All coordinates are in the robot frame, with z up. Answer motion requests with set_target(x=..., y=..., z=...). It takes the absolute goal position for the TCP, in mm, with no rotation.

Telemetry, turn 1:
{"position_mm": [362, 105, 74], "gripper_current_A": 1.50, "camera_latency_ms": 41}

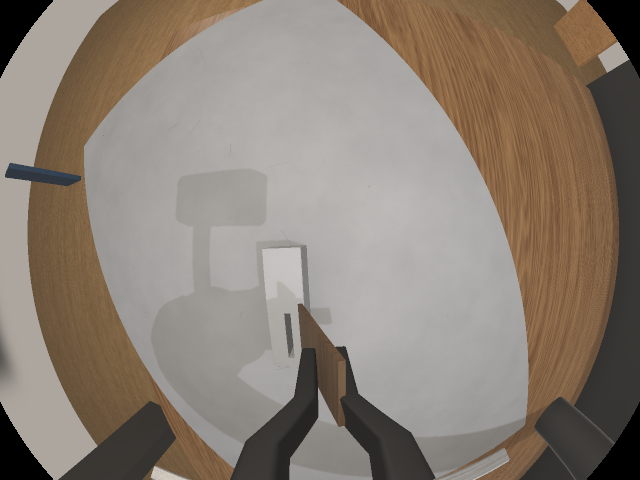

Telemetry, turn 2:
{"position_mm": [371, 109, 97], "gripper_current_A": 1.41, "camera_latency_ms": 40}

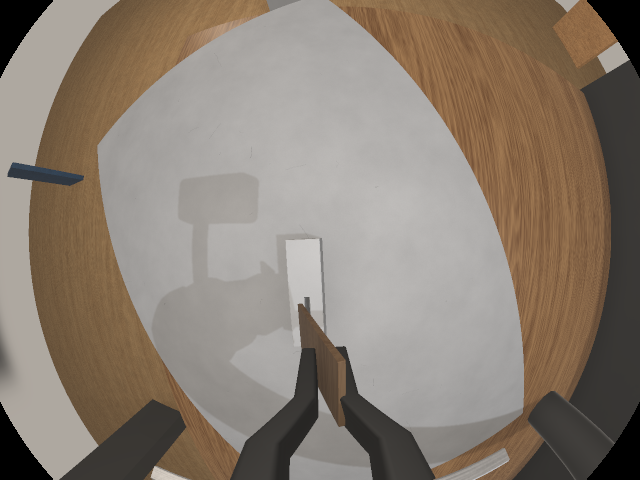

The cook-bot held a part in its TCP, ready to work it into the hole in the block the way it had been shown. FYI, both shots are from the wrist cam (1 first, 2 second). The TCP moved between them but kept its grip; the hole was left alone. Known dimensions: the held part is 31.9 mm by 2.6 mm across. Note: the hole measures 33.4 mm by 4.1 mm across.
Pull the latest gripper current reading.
1.41 A
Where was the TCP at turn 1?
[362, 105, 74]
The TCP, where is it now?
[371, 109, 97]
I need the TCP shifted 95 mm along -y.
set_target(x=371, y=14, z=97)
